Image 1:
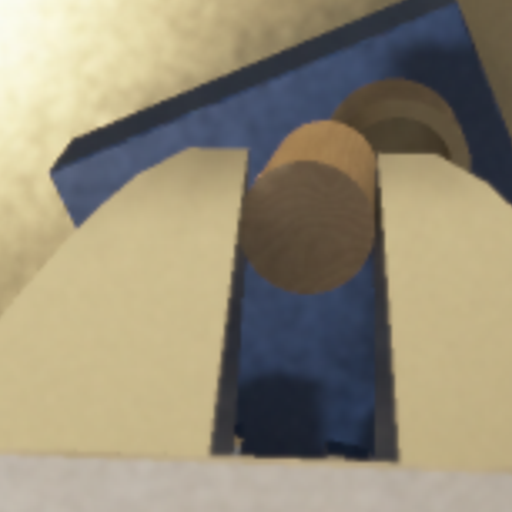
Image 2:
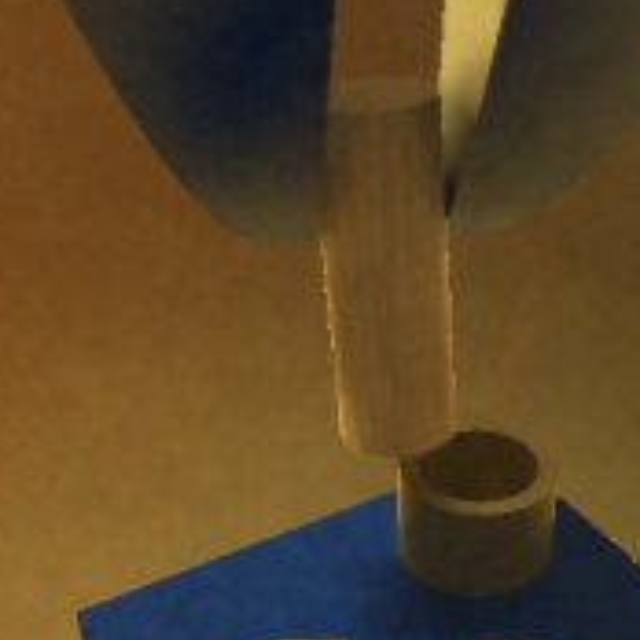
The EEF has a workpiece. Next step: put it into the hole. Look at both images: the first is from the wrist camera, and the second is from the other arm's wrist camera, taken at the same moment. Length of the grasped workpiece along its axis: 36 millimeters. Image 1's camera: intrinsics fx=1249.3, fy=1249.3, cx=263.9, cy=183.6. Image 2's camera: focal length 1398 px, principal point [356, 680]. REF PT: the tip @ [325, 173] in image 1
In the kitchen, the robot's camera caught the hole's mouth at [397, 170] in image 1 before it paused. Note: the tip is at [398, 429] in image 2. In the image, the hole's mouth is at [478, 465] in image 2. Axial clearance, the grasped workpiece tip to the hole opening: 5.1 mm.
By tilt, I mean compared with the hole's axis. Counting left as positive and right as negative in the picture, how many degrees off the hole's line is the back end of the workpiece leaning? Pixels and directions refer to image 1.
2°

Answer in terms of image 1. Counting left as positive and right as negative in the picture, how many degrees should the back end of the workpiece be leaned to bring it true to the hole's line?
-2°

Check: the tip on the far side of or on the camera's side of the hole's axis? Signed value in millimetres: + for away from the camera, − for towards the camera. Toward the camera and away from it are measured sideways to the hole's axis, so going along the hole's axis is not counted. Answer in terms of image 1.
-2.2

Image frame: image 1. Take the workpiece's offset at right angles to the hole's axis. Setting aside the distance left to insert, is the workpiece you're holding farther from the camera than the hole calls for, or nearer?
Nearer

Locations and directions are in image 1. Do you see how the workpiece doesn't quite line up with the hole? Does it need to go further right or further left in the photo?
It needs to go further right.

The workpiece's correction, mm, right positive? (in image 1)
9.0 mm

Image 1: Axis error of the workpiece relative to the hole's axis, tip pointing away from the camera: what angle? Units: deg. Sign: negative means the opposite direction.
+9

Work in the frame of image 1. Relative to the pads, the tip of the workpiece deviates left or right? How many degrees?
3° right
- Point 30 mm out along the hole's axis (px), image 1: [414, 253]
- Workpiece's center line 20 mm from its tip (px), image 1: [315, 199]
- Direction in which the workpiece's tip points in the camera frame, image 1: [0.10, -0.15, 0.98]
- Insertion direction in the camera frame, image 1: [0.04, -0.30, 0.95]
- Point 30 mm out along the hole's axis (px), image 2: [493, 220]
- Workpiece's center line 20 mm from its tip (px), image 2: [385, 256]
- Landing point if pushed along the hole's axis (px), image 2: [397, 466]
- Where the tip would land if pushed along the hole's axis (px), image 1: [325, 161]

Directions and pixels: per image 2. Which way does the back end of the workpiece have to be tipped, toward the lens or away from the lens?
Toward the lens
